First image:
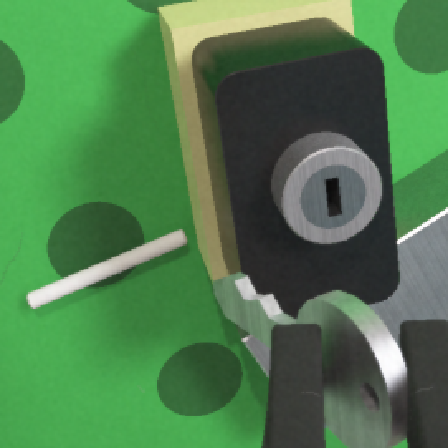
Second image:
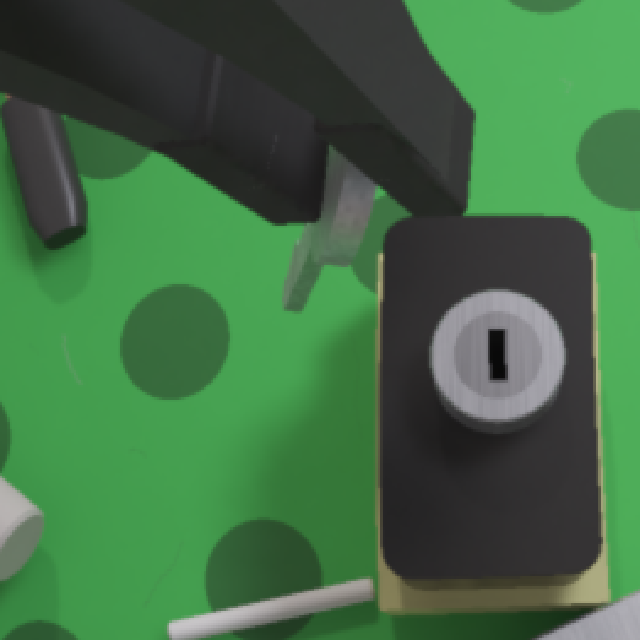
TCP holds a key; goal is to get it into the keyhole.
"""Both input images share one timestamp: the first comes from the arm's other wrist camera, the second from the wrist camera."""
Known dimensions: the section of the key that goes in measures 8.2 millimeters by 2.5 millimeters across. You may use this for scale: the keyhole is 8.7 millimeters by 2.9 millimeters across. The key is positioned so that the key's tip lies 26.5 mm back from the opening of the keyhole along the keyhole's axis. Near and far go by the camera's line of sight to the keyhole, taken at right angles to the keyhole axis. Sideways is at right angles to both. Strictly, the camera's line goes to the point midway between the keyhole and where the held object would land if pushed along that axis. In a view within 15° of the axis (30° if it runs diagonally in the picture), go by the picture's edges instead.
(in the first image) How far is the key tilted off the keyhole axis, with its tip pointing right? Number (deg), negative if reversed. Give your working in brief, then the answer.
Tip at (219, 285)
30 mm back along its center line: (321, 353)
If it were straight, that would be at (261, 392)
The difference has a component of 70.4 px right
At about 7.16 px/mm, that's 70.4 / 7.16 = 9.8 mm
Its back end leans asin(9.8 / 30) = 19° that way, so its tip points left
Final answer: -19

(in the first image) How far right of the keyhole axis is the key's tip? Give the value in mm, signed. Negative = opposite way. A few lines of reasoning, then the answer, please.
Tip at (219, 285), keyhole at (333, 197)
Gap along the axis ≈ 26.5 mm
Pushed straight in, it lands at (193, 218)
Its miss has a component of 131.7 px left
Scale that way ≈ 4.98 px/mm
Offset = 131.7 / 4.98 = 26.4 mm
Final answer: -26.4
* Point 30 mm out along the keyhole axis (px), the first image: (386, 266)
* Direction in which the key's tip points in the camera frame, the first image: [-0.56, -0.17, 0.81]
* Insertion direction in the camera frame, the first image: [-0.27, -0.33, 0.90]
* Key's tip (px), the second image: (292, 291)
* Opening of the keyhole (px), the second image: (497, 354)
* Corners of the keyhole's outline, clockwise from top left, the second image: (488, 328), (506, 328), (507, 381), (488, 381)
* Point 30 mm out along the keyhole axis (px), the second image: (499, 296)
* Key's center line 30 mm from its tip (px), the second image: (336, 193)
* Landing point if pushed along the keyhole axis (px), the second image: (318, 343)

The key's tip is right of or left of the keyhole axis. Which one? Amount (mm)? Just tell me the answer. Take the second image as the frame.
Left, 27.4 mm

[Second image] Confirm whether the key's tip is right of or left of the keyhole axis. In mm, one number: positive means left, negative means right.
27.4

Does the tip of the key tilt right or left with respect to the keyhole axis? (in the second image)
Left

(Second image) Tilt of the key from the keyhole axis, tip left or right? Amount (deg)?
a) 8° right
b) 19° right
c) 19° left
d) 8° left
c
